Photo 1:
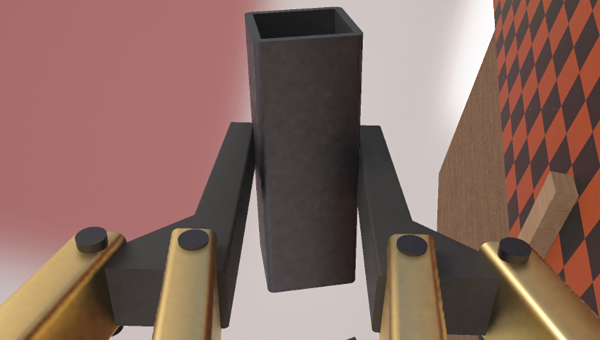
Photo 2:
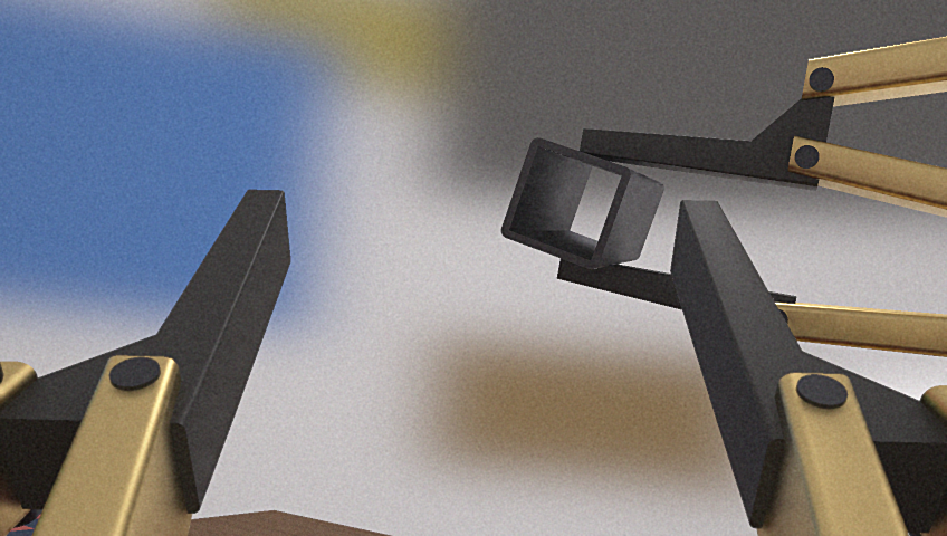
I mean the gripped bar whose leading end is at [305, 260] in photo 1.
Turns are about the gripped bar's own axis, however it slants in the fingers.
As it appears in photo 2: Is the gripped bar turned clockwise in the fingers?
yes
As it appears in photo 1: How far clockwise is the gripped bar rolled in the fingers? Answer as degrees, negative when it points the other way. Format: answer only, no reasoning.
-10
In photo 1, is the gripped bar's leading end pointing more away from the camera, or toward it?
away
